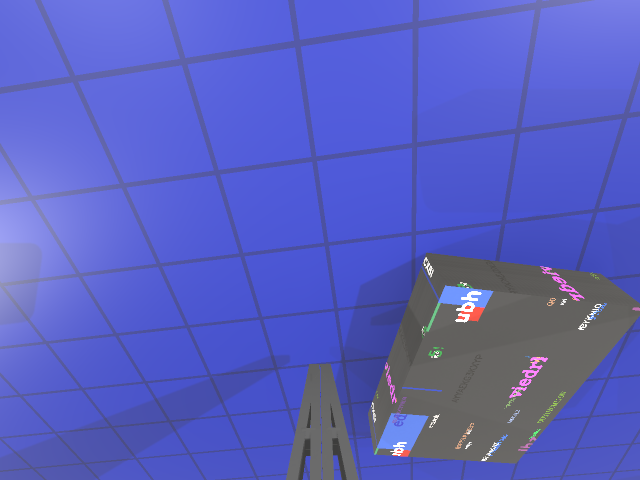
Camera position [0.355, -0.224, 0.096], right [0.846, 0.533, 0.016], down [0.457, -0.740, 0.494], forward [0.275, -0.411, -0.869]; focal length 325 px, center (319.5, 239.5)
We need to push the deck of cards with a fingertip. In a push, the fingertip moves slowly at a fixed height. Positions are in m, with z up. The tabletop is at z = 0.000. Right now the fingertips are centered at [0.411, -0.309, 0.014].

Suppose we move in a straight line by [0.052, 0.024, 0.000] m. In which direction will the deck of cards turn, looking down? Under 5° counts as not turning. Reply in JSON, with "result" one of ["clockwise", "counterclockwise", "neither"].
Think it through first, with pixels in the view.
The push goes from [319, 367] to [467, 378].
In the view, it goes mostly right.
The center of mass is at [477, 372]. Projected to the push's height, it's at [481, 381].
The push's line passes through the center of mass.
Pushing right, through the center of mass, slides it with almost no turn.
Answer: {"result": "neither"}

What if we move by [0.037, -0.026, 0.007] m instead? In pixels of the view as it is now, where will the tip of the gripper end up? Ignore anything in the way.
[363, 448]
